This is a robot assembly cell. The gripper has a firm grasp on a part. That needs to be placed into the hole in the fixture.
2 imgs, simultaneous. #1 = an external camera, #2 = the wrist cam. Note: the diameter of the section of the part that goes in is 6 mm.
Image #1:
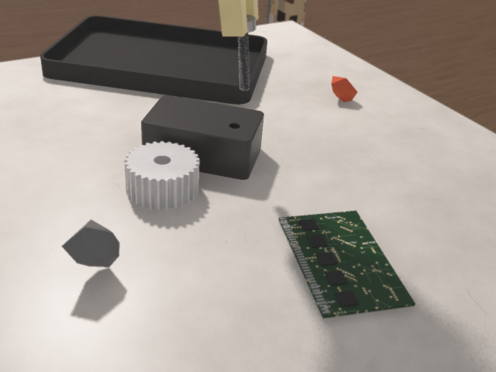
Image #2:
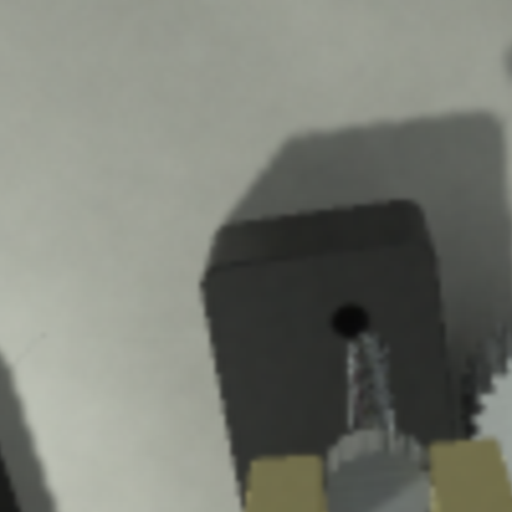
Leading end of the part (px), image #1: (244, 88)
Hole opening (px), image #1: (234, 125)
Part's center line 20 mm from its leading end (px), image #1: (243, 55)
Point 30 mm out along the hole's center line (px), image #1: (237, 79)
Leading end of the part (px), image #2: (366, 350)
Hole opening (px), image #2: (350, 322)
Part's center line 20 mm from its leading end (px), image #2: (372, 415)
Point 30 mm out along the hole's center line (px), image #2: (354, 390)
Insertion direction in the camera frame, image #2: [0.07, -0.35, 0.93]
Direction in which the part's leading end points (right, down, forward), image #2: [0.06, -0.44, 0.90]
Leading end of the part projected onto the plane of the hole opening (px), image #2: (361, 294)
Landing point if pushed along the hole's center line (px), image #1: (241, 129)
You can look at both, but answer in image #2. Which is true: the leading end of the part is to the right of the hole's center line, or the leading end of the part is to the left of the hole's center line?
Right
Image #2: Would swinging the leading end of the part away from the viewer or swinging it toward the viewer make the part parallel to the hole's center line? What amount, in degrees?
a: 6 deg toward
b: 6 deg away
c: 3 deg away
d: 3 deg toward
b
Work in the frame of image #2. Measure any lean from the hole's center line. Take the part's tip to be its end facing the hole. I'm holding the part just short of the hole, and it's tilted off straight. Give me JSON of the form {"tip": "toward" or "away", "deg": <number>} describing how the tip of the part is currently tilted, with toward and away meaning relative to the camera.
{"tip": "toward", "deg": 6}
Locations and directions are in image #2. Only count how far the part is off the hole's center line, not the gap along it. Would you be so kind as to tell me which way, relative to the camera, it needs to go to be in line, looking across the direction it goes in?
Away from the camera
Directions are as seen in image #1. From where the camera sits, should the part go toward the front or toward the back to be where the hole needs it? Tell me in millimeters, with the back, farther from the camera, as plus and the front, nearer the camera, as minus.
+3.6 mm
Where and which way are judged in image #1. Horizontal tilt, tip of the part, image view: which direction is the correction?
Left
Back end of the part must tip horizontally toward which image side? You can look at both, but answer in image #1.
Right
